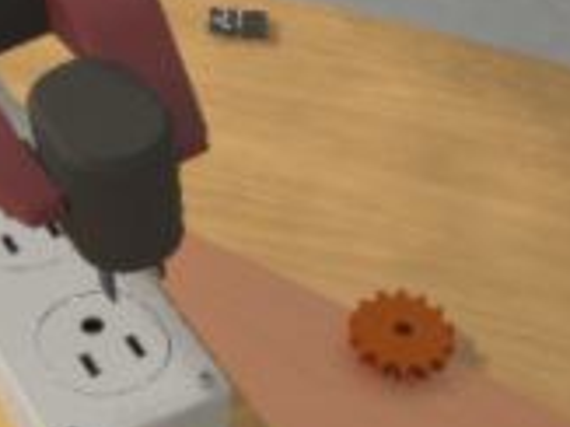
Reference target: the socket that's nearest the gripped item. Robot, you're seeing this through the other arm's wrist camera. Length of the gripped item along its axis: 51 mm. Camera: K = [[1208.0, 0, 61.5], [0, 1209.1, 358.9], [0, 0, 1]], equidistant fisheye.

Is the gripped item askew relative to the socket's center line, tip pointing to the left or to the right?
right
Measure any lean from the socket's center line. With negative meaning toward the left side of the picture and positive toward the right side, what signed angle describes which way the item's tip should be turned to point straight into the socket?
-5.6°
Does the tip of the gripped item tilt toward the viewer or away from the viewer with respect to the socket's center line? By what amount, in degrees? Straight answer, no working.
away, 3.0°
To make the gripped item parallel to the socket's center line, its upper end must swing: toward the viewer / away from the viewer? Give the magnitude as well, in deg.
away, 3.0°
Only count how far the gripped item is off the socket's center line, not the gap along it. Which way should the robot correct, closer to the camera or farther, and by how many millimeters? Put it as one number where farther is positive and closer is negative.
-2.4 mm
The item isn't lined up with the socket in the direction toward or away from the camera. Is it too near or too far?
Too far
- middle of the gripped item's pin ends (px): [123, 269]
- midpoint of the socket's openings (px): [103, 341]
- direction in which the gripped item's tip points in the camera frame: [0.14, 0.59, 0.79]
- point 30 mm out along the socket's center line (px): [101, 256]
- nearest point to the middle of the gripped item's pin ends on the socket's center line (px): [102, 276]
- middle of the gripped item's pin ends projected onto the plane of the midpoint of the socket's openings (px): [123, 333]
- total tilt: 6.3°
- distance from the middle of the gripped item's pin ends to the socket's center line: 0.55 cm
